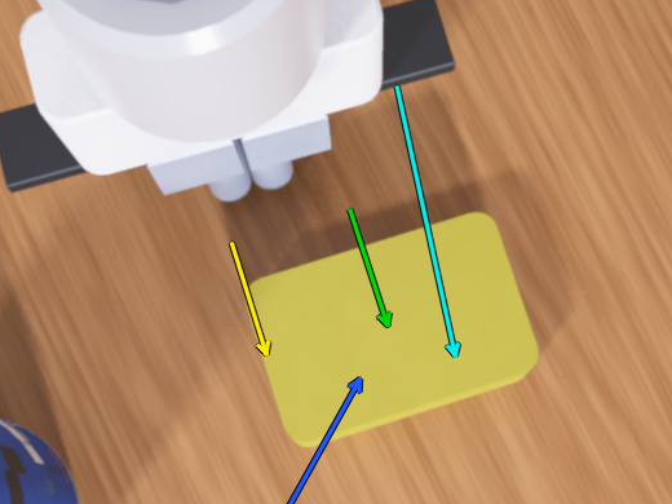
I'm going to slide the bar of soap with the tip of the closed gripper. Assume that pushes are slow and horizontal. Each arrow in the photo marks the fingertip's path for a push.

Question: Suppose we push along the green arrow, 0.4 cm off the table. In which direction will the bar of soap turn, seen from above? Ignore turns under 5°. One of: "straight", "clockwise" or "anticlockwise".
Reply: straight
